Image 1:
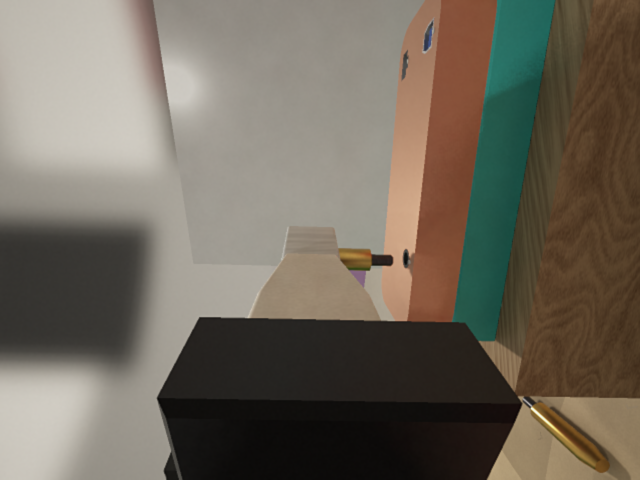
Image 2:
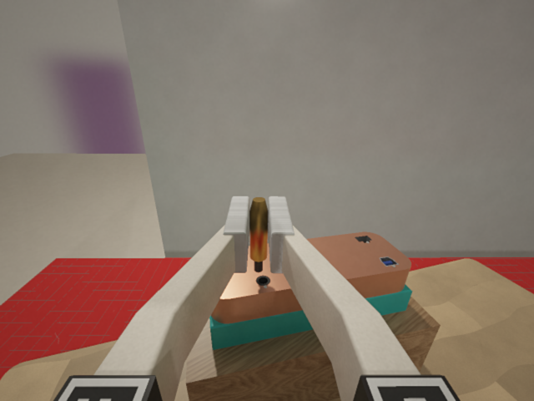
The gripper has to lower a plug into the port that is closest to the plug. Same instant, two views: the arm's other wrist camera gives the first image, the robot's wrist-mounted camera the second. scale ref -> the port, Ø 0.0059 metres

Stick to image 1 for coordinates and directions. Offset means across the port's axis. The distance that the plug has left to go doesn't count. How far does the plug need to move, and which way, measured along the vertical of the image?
1.0 mm toward the top

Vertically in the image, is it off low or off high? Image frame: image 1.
Low

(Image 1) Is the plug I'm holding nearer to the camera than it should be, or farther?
It's farther than it should be.
